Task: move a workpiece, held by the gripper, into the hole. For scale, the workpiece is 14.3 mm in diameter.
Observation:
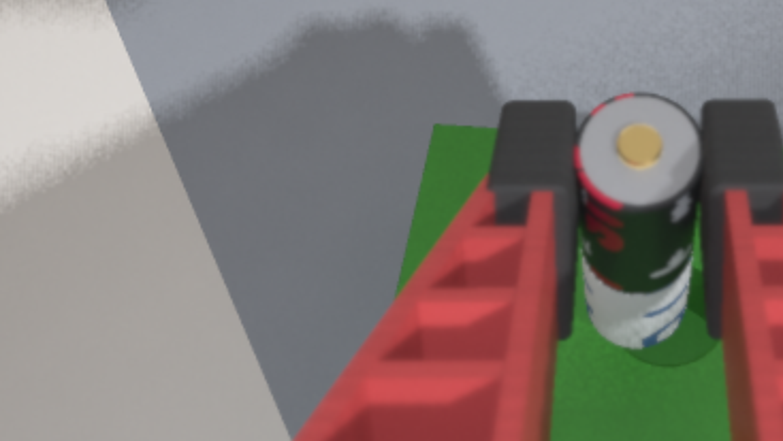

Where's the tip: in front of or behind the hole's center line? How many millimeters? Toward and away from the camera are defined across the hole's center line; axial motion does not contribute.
In front, 2 mm
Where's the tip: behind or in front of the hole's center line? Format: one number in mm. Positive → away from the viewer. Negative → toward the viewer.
-2
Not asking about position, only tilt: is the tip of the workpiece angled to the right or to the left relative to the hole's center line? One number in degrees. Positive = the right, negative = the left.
-1
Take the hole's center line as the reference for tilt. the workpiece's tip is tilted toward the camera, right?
no
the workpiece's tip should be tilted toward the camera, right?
yes
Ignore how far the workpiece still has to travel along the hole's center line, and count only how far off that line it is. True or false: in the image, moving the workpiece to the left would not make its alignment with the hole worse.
False
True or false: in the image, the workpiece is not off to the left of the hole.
False
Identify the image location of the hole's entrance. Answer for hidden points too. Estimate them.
[667, 309]
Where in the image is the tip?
[636, 299]
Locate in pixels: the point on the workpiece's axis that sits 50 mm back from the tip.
[639, 149]
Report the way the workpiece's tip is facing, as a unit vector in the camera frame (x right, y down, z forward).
[-0.01, 0.52, 0.85]
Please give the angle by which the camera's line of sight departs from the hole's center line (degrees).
27°
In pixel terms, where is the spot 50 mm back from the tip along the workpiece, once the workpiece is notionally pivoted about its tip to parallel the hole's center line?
[633, 91]
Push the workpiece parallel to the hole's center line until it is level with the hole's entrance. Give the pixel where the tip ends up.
[636, 322]
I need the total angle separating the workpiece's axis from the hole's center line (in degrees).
8°
